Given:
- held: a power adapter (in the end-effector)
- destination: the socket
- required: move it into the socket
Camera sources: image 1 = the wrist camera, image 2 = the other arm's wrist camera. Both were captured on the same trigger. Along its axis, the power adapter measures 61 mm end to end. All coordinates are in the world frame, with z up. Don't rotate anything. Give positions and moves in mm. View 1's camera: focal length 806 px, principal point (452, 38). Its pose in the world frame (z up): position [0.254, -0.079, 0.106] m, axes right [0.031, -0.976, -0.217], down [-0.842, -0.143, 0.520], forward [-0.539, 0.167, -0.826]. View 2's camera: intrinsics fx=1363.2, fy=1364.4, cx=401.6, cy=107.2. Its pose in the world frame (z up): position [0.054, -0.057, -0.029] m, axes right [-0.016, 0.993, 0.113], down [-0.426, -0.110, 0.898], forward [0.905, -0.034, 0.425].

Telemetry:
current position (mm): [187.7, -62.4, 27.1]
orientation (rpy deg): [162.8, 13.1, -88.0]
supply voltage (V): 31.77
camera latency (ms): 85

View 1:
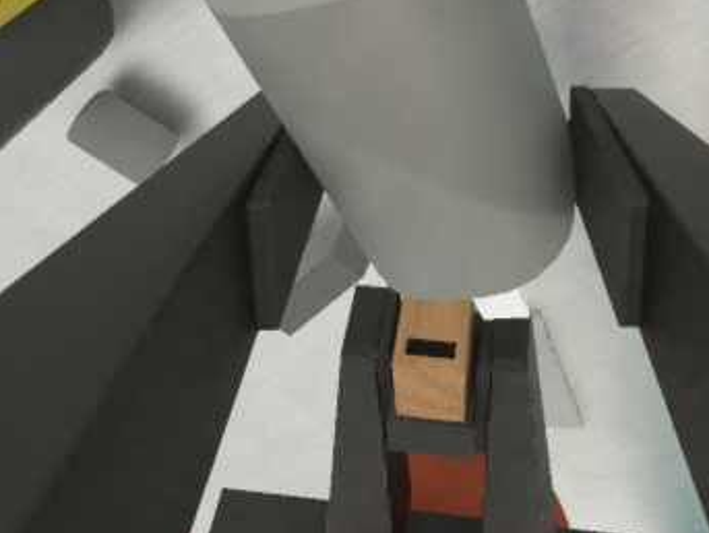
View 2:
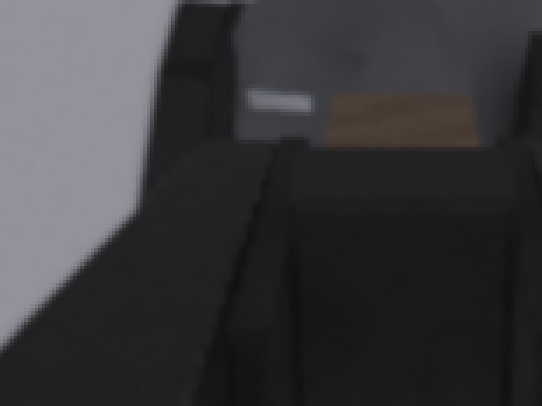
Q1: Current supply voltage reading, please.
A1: 31.77 V

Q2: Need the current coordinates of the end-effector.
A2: [187.7, -62.4, 27.1]

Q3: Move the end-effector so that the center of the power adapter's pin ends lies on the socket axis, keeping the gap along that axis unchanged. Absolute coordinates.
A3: [187.9, -51.0, 26.0]

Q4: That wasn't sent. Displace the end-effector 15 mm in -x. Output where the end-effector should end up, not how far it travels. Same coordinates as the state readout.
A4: [172.7, -62.4, 27.1]
